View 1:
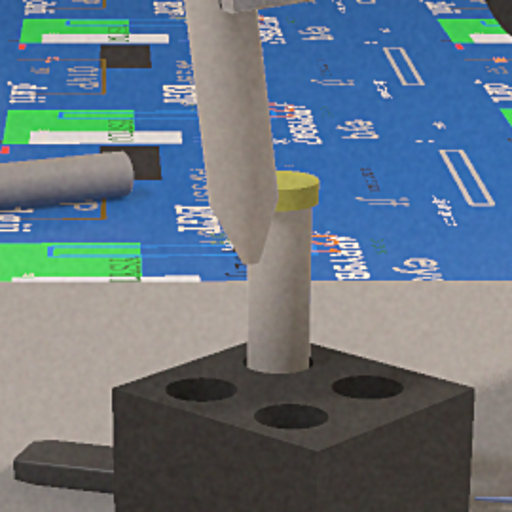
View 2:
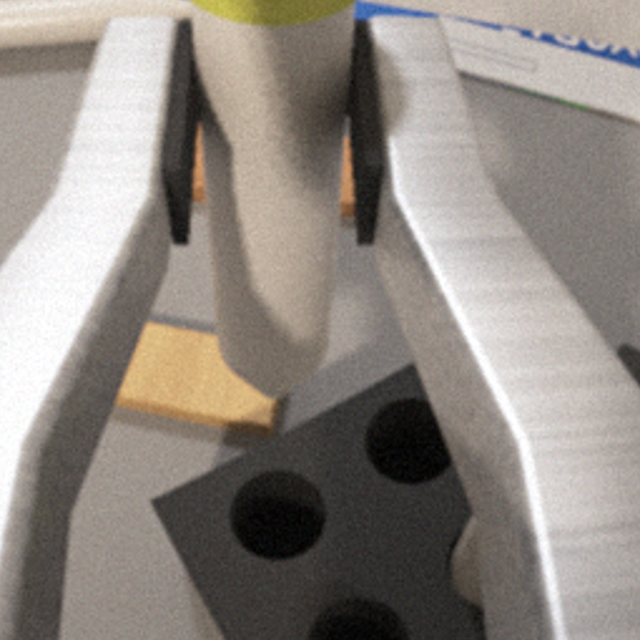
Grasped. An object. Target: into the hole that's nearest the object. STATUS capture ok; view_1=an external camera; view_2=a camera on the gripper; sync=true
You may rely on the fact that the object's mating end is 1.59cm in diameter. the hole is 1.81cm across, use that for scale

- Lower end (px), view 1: [251, 262]
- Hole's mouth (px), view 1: [291, 416]
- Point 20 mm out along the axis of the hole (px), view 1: [292, 335]
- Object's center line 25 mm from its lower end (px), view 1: [238, 154]
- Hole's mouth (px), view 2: [278, 514]
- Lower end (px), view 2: [273, 388]
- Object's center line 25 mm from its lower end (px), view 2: [273, 297]
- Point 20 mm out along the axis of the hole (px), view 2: [272, 484]
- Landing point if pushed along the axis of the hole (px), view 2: [283, 465]
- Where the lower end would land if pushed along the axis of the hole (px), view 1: [250, 419]
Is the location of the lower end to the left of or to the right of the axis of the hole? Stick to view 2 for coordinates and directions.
Right
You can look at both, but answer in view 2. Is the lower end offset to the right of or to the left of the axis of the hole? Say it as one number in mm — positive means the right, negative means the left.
2
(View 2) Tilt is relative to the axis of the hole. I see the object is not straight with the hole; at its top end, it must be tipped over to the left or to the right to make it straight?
It must be tipped to the left.
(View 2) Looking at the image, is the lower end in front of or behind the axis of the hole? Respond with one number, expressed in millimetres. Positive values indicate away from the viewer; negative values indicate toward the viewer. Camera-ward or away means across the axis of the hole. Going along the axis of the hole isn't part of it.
10
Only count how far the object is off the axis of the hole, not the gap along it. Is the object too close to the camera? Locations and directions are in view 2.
No.
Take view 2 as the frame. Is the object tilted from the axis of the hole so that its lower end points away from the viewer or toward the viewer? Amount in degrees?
6° toward
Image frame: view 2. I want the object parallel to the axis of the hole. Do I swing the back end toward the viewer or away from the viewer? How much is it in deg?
6° toward
